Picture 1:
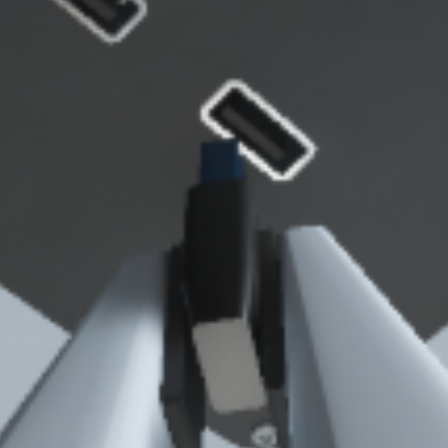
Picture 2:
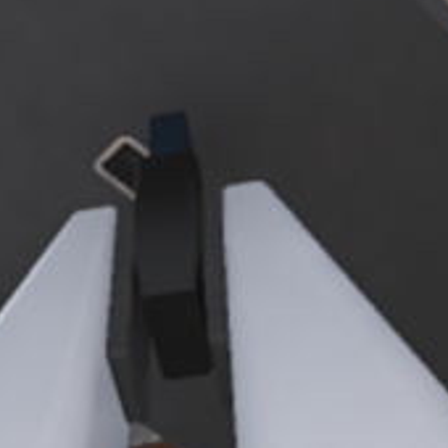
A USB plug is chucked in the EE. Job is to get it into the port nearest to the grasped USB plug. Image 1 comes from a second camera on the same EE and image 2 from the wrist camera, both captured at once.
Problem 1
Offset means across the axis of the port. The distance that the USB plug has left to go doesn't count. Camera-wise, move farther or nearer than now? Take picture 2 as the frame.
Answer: Farther
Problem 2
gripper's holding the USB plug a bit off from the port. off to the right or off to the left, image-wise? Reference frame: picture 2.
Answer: to the right
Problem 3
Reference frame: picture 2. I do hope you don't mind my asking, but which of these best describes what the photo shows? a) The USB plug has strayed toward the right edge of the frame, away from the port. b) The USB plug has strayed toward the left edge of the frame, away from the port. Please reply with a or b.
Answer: a
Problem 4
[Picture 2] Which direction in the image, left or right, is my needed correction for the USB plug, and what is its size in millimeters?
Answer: Left, 3.4 mm
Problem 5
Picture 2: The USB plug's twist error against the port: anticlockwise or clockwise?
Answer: The twist error is clockwise.
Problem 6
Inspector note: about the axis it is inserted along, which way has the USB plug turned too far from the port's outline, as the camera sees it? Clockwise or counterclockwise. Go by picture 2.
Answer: clockwise
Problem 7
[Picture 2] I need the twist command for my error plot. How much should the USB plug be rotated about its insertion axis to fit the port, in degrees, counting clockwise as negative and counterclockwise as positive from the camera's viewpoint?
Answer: 36.1°
